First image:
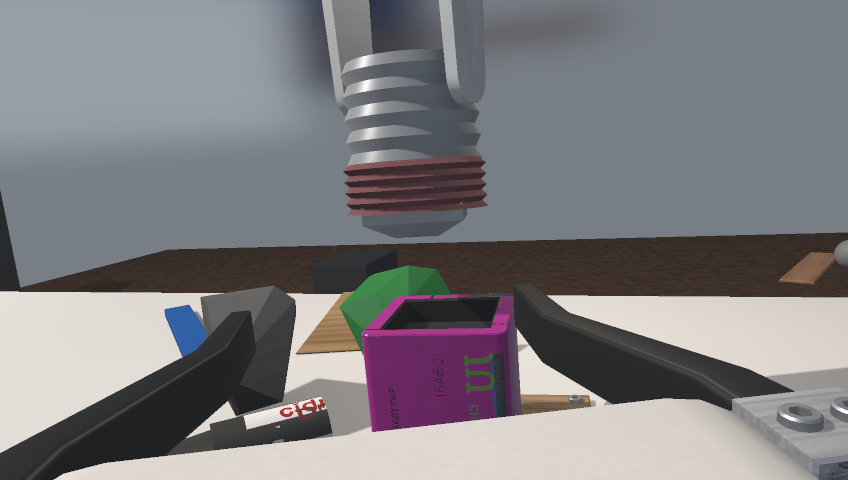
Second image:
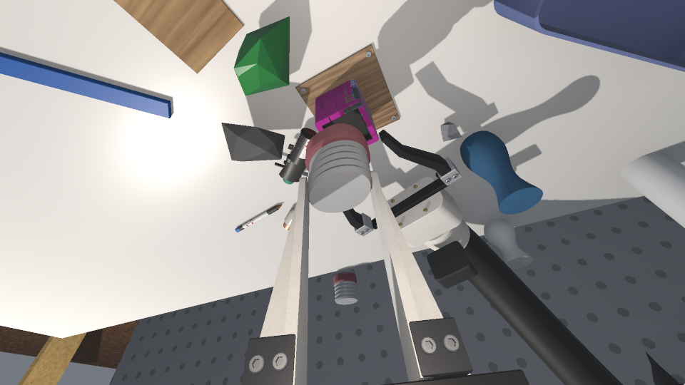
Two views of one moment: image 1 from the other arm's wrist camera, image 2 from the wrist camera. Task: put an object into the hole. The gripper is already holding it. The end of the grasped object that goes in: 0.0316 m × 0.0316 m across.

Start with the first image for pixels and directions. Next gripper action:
Tilt the object's back end 4° closer to the camera, pivoting on its tip. Roll it 6° clockwise, as seen from its back end. Move the object 5.8 mm right and 10.6 mm closer to the camera. Then slide it straight in.
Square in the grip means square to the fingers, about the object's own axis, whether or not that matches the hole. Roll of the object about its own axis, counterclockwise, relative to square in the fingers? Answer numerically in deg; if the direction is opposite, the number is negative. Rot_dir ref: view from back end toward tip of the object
30
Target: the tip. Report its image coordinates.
(419, 234)
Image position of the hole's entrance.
(443, 312)
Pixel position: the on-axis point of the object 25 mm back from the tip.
(414, 160)
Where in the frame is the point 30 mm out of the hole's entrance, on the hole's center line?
(436, 221)
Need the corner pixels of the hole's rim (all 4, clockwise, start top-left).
(407, 299), (498, 297), (488, 327), (381, 328)
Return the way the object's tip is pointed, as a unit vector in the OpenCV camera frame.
[0.07, 0.99, 0.10]
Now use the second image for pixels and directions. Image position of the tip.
(336, 145)
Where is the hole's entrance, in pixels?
(348, 132)
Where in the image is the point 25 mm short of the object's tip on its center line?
(337, 163)
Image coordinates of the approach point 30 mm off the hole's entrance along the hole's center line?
(351, 153)
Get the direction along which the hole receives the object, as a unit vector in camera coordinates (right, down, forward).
[-0.08, -0.71, 0.70]
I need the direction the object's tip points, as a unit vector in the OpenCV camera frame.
[-0.06, -0.67, 0.74]
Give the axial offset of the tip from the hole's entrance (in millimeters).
24.4
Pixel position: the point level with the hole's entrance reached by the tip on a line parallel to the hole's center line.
(335, 128)
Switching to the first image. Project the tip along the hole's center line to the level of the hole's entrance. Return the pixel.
(425, 304)
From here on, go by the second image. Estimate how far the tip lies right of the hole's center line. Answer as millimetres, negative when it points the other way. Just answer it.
-10.7
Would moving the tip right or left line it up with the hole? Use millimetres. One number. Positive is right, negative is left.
10.7
